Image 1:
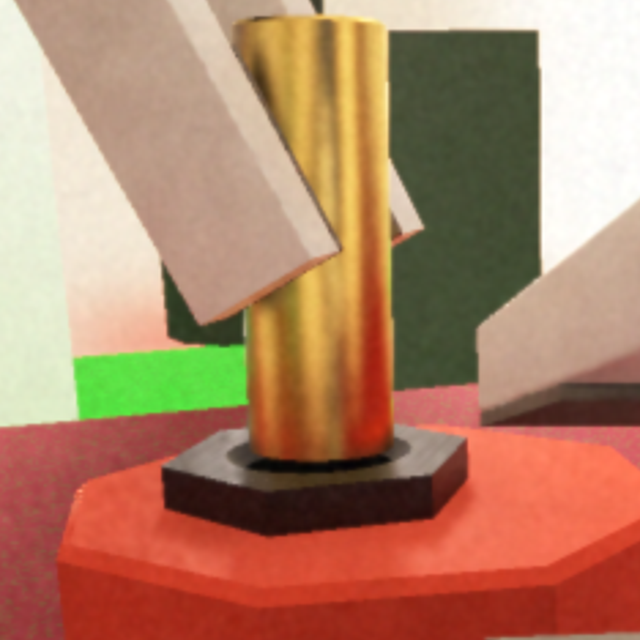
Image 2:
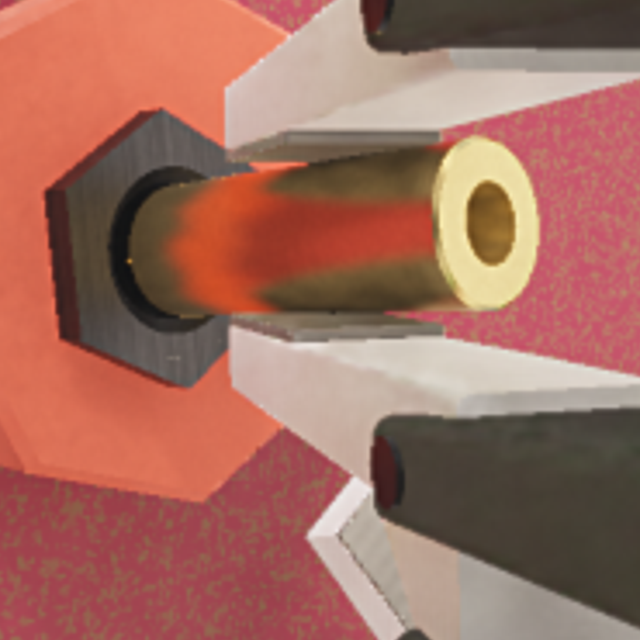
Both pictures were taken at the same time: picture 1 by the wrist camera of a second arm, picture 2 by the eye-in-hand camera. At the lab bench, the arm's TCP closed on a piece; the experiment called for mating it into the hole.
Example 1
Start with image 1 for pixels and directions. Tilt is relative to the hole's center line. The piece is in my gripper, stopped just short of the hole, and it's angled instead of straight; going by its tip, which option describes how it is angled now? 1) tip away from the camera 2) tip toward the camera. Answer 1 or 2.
2
